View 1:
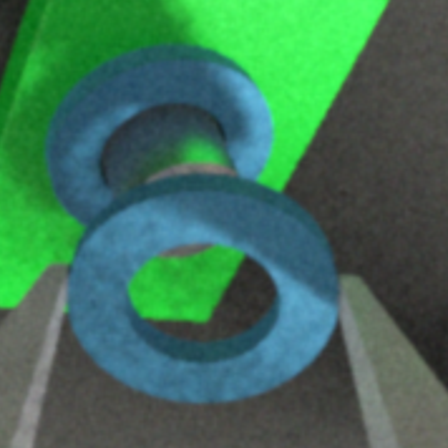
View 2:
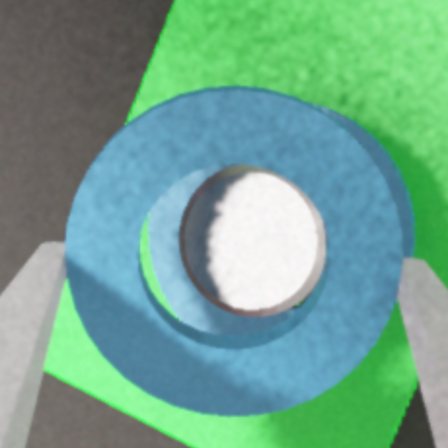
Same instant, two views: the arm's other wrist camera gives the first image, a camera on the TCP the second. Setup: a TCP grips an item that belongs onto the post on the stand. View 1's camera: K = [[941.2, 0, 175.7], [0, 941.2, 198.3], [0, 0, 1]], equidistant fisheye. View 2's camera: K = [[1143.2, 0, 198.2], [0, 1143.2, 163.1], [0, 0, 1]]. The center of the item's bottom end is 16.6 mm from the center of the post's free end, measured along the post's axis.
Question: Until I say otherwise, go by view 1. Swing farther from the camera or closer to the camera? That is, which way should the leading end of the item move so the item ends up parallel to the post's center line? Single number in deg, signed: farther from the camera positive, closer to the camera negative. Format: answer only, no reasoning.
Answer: -15
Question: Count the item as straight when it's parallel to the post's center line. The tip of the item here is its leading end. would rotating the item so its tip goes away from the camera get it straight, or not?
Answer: no
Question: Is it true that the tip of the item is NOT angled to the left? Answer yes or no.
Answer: yes
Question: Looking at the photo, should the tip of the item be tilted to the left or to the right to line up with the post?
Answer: To the left.
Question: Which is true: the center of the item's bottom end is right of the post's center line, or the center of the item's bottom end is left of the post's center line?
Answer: left
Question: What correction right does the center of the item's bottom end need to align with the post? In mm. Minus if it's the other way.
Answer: 1.8
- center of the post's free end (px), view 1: (187, 217)
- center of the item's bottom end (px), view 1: (203, 285)
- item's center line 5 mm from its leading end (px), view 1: (202, 303)
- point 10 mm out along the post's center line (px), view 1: (202, 255)
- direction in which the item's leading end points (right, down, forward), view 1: [0.03, -0.54, 0.84]
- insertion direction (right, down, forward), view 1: [-0.25, -0.66, 0.71]
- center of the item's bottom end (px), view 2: (232, 247)
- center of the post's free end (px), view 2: (249, 240)
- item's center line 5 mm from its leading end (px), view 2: (233, 256)
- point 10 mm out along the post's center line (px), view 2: (232, 245)
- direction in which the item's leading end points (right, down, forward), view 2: [0.01, -0.19, 0.98]
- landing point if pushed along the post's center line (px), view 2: (260, 239)
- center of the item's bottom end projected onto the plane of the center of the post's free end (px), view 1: (178, 220)
